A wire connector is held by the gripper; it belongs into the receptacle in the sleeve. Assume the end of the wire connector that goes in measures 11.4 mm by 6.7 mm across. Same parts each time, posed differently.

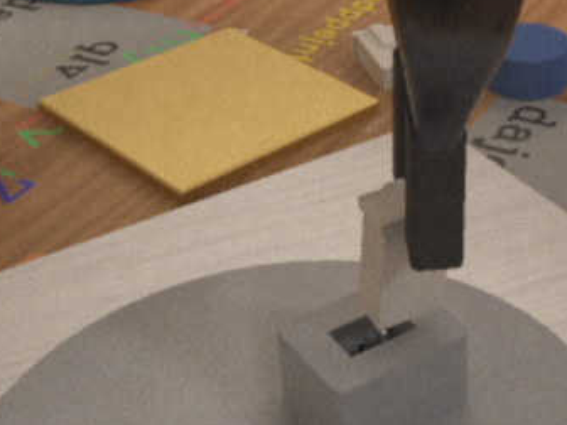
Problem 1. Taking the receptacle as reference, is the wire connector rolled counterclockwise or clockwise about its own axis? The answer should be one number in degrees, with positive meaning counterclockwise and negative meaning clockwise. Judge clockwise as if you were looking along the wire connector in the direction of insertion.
-4
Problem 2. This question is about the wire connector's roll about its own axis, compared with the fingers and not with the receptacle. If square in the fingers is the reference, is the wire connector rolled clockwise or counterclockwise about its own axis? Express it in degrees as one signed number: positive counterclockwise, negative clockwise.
+24
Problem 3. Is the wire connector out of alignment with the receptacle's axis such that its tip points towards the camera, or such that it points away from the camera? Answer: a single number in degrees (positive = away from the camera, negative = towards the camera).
+8
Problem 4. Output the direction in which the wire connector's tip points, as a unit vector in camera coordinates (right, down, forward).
[-0.09, 0.80, 0.60]

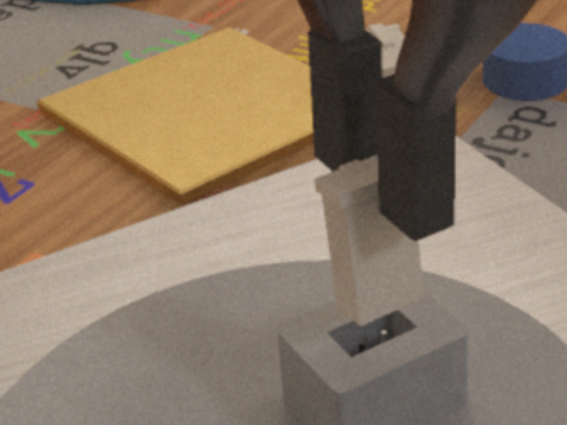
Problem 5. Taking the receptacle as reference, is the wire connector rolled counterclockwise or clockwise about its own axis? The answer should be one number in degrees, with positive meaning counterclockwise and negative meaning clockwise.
0
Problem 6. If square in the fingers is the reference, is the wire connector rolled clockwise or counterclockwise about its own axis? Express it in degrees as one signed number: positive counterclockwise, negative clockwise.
0
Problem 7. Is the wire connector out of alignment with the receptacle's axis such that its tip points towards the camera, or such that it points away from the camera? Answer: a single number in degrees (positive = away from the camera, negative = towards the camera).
-5
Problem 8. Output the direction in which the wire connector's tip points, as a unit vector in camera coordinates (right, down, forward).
[0.07, 0.91, 0.41]

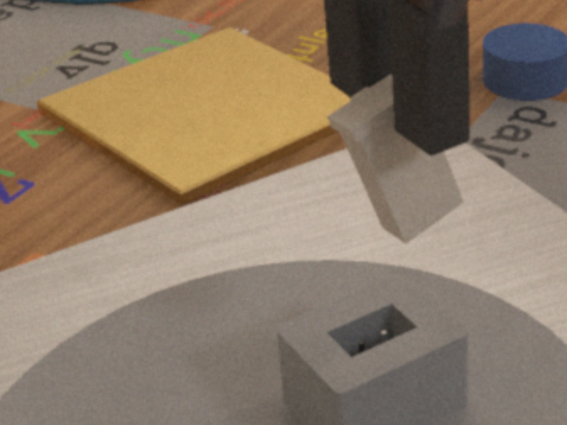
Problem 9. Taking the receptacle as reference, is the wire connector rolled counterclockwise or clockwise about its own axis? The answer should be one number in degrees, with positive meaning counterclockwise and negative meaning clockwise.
0
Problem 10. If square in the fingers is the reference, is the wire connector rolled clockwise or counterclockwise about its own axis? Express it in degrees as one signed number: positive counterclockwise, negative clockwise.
+1
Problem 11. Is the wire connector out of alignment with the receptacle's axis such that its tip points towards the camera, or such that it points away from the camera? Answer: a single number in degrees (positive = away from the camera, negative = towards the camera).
+3
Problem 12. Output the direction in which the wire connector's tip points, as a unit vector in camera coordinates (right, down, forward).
[0.29, 0.80, 0.53]

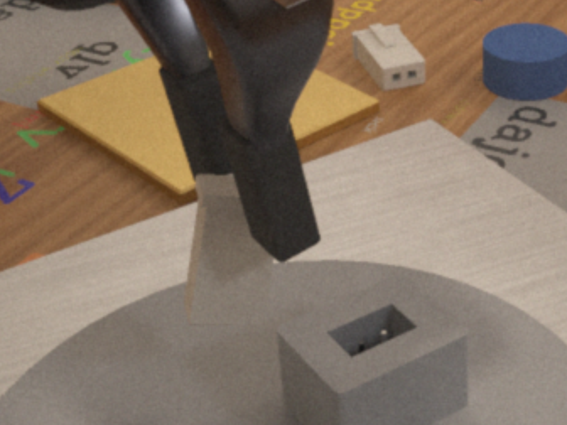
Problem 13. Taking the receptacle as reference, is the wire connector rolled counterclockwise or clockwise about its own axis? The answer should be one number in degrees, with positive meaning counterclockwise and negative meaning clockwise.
-18
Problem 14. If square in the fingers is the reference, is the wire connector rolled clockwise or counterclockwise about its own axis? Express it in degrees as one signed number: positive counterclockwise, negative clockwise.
-18
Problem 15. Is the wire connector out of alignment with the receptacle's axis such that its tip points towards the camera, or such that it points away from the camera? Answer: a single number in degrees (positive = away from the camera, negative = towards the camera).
-8
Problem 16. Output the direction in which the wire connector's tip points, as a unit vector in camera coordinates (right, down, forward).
[-0.20, 0.92, 0.33]
